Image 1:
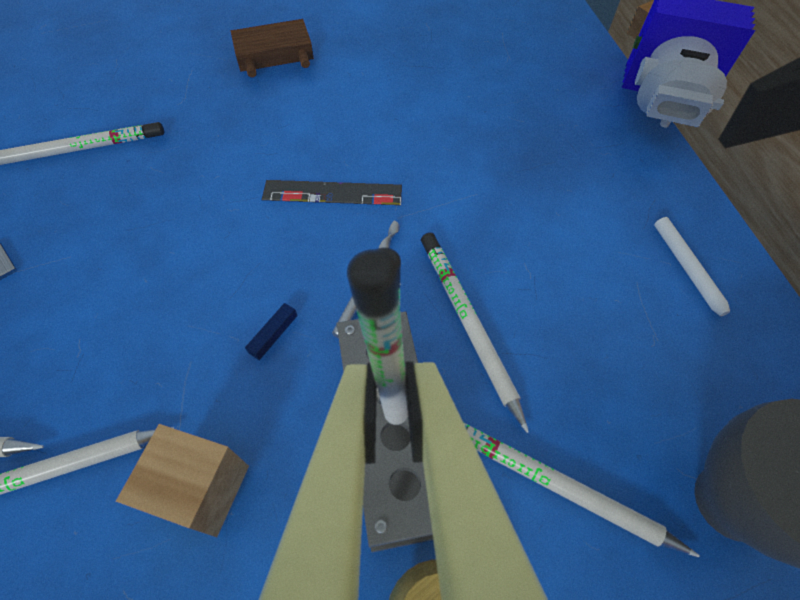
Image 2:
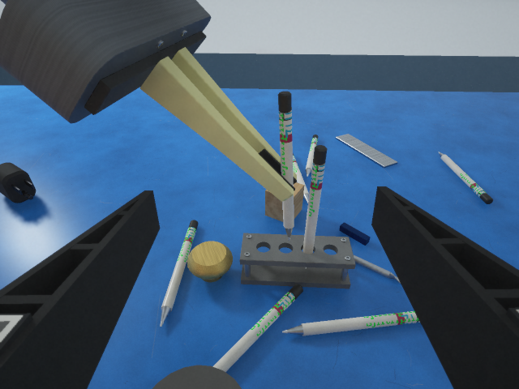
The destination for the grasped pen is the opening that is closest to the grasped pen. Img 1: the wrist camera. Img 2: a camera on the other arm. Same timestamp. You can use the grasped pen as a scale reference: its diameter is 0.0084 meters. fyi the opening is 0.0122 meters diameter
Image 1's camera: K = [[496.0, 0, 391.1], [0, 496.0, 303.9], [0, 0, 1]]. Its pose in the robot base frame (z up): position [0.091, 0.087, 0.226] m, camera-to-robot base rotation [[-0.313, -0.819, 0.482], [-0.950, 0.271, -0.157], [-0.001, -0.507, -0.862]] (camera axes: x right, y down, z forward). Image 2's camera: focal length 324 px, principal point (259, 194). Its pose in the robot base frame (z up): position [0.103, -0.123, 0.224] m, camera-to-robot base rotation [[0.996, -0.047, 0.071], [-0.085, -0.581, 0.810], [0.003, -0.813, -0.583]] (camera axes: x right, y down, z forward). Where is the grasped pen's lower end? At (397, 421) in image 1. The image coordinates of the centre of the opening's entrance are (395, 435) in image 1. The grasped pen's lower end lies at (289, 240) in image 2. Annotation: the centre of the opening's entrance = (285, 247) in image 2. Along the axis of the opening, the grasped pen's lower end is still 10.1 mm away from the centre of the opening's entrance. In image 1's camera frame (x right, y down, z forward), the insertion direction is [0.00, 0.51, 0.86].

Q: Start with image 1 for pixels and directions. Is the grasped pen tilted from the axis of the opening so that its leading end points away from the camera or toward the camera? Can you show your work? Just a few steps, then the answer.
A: If it were straight, the grasped pen would be seen about 17° from end-on
It's seen about 12° from end-on
Its back end leans 17 - 12 = 5° toward the camera, so its leading end points away from the camera
So: away
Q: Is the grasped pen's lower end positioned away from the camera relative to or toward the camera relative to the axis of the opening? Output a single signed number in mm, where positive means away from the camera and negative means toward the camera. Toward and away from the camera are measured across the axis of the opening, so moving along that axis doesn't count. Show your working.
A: Image 1: leading end at (397, 421), opening at (395, 435)
Image 2: leading end at (289, 240), opening at (285, 247)
Let g be the gap along the axis, d the offset away from image 1's camera, and s the offset to the right in image 1
s ≈ 0.6 mm
In image 1 it looks 5.1 mm out along the axis: 0.27 g + 0.96 d - 0.01 s = 5.1
In image 2 it looks 6.4 mm out along the axis: 0.71 g - 0.1 d - 0.7 s = 6.4
Solving: g = 10.0 mm, d = 2.5 mm
So: 2.5
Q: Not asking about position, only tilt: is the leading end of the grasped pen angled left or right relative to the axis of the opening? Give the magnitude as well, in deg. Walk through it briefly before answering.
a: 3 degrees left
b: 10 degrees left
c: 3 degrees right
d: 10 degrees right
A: Leading end at (397, 421)
50 mm back along its center line: (391, 384)
If it were straight, that would be at (399, 370)
The difference has a component of 7.5 px left
At about 3.43 px/mm, that's 7.5 / 3.43 = 2.2 mm
Its back end leans asin(2.2 / 50) = 3° that way, so its leading end points right
So: c
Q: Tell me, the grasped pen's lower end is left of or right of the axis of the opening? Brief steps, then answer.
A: Leading end at (397, 421), opening at (395, 435)
Gap along the axis ≈ 10.1 mm
Pushed straight in, it lands at (397, 429)
Its miss has a component of 1.6 px right
Scale that way ≈ 2.52 px/mm
Offset = 1.6 / 2.52 = 0.6 mm
So: right
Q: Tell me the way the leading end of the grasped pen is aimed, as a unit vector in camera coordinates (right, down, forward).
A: [0.05, 0.43, 0.90]
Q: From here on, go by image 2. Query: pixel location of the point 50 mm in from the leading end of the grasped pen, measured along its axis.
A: (287, 187)
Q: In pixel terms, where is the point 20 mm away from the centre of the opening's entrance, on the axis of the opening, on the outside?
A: (287, 229)
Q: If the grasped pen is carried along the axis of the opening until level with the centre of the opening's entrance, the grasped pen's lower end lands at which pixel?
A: (288, 249)
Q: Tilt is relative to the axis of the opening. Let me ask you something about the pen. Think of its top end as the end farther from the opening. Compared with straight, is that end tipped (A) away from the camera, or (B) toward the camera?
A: A
